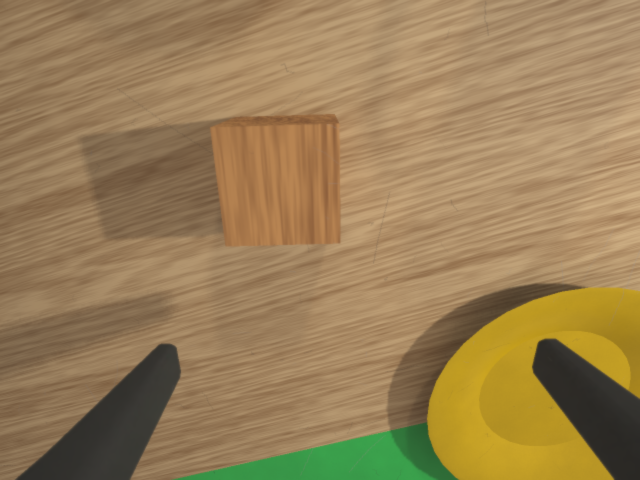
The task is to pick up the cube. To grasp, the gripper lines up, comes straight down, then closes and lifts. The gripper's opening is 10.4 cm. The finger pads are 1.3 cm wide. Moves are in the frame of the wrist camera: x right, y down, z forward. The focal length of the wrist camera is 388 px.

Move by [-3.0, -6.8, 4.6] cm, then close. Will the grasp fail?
No
